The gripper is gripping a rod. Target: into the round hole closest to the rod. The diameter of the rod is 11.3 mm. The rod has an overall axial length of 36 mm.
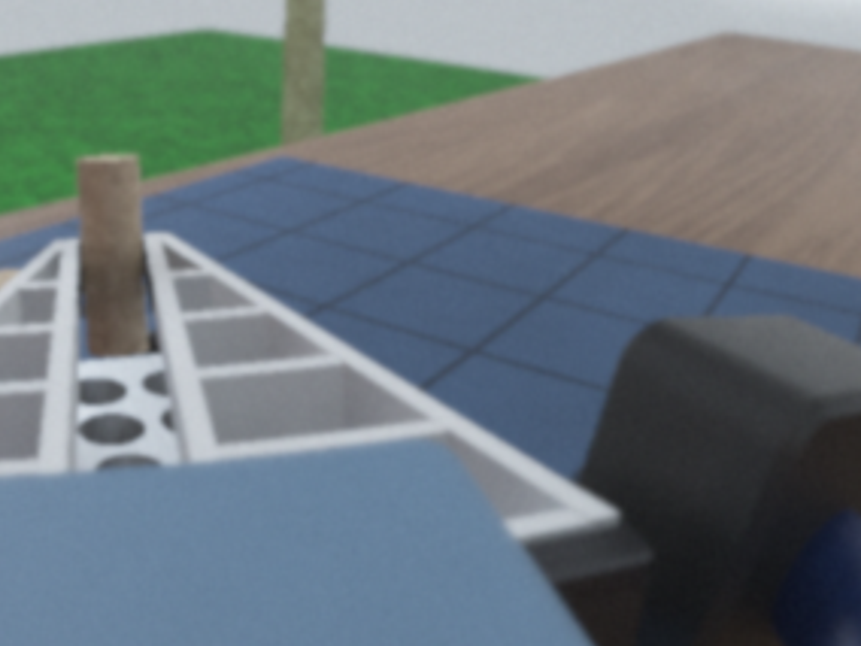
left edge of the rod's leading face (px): x=87, y=351
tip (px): x=117, y=350
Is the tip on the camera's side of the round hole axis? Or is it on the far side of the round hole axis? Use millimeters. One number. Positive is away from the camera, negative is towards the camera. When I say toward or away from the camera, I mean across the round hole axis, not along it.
-1.2
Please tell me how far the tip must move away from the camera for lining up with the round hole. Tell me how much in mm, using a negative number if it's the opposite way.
1.2
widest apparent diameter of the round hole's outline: 69 px
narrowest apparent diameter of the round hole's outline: 33 px
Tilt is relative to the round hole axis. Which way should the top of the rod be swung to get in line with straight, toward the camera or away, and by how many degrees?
Toward the camera, 10°
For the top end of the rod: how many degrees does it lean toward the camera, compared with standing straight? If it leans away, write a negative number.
-10°
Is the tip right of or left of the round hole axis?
right
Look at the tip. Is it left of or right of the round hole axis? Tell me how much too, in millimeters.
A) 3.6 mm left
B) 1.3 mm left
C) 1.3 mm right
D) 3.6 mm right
C
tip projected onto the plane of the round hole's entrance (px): x=118, y=431
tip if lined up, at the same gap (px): x=110, y=347
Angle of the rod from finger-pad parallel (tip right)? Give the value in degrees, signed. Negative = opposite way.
-1
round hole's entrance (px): x=111, y=428
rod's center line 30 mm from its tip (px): x=109, y=191
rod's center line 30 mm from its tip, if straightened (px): x=116, y=197
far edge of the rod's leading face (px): x=117, y=343
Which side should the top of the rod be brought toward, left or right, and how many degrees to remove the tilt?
Right, 2°
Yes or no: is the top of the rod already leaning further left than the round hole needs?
yes
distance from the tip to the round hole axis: 1.8 mm
